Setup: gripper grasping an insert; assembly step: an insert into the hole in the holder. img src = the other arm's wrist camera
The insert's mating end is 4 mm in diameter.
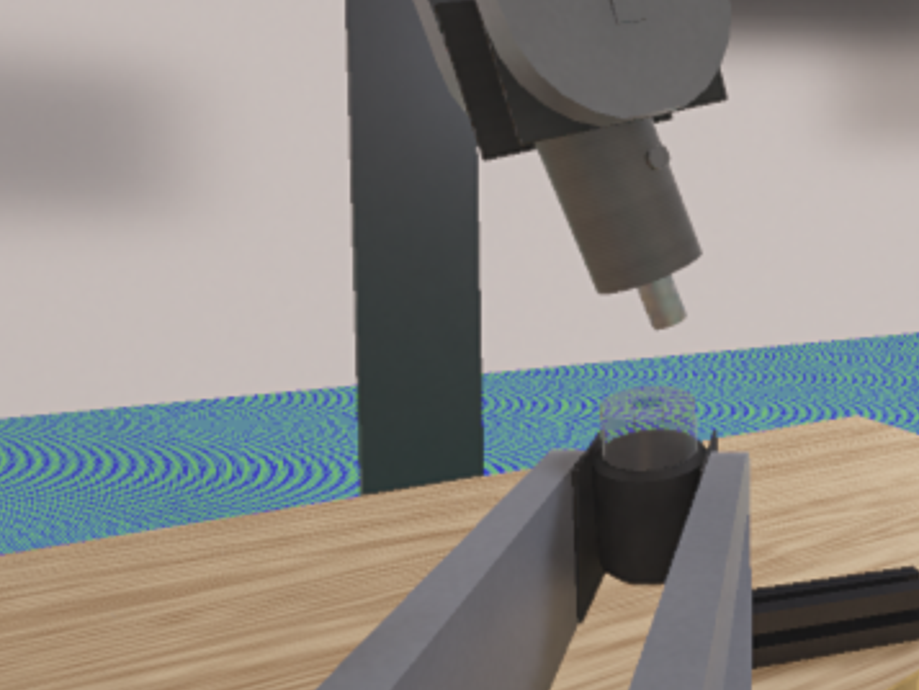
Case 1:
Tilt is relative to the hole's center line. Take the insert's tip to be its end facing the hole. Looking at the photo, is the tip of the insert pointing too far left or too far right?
It's pointing too far right.
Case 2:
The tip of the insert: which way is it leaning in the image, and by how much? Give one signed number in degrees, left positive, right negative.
-18°
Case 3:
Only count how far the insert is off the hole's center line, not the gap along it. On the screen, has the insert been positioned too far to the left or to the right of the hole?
It has been positioned too far to the right.
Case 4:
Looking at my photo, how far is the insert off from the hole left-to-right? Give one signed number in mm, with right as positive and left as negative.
+3.2 mm
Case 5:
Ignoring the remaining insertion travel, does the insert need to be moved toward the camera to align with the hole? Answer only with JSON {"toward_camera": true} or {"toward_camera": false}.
{"toward_camera": false}
